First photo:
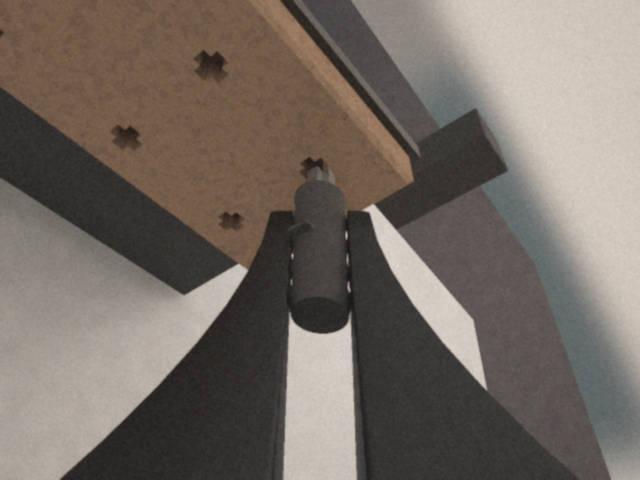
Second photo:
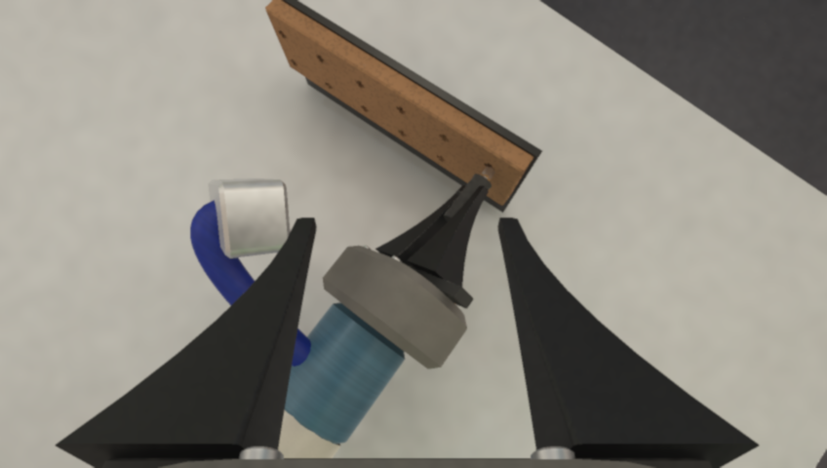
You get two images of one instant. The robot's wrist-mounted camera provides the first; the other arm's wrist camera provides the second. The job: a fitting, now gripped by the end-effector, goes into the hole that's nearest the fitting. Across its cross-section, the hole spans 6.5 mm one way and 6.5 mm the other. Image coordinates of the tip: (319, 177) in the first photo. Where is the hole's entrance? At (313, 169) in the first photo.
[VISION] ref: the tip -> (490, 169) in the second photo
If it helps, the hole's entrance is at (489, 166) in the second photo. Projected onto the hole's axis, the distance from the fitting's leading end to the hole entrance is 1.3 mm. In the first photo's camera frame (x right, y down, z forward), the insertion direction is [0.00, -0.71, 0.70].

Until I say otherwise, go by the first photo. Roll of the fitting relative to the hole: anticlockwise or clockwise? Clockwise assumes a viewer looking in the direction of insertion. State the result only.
clockwise
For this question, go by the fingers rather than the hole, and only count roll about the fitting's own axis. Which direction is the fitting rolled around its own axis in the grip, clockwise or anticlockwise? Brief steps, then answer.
Across its tip, its midline runs from (308, 182) to (331, 171)
Square in the fingers, that would run from (306, 177) to (333, 177)
So it's rolled about 32° anticlockwise
So: anticlockwise
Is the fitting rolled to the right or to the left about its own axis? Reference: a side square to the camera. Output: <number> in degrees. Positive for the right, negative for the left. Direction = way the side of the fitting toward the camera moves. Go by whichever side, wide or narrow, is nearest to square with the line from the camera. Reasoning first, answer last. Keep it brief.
Across its tip, its midline runs from (308, 182) to (331, 171)
Square to the camera, that would run from (306, 177) to (333, 177)
So it's rolled about 32° to the left
So: -32
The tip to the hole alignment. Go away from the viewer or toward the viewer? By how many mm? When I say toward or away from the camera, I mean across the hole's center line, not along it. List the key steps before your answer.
The first photo: tip at (319, 177), hole at (313, 169)
The second photo: tip at (490, 169), hole at (489, 166)
Let g be the gap along the axis, d the offset away from the first photo's camera, and s the offset to the right in the first photo
s ≈ 1.4 mm
In the first photo it looks 1.8 mm out along the axis: 0.61 g + 0.79 d - 0.01 s = 1.8
In the second photo it looks 0.9 mm out along the axis: 0.89 g + 0.24 d - 0.39 s = 0.9
Solving: g = 1.3 mm, d = 1.3 mm
So: toward, 1.3 mm
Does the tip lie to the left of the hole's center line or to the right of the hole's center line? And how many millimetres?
right, 1.4 mm
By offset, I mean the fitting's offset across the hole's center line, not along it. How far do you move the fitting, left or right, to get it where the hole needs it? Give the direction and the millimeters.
1.4 mm left
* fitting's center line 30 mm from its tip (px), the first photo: (320, 278)
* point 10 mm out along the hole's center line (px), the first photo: (313, 198)
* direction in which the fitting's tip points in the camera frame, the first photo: [0.00, -0.71, 0.70]
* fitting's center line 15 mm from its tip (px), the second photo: (476, 189)
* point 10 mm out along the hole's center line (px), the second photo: (479, 179)
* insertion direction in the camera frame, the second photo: [0.59, -0.78, 0.21]
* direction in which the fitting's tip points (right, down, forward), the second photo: [0.59, -0.78, 0.21]
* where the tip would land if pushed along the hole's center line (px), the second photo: (491, 168)
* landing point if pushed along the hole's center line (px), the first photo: (319, 173)
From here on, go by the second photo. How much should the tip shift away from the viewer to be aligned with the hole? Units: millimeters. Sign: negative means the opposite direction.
0.6
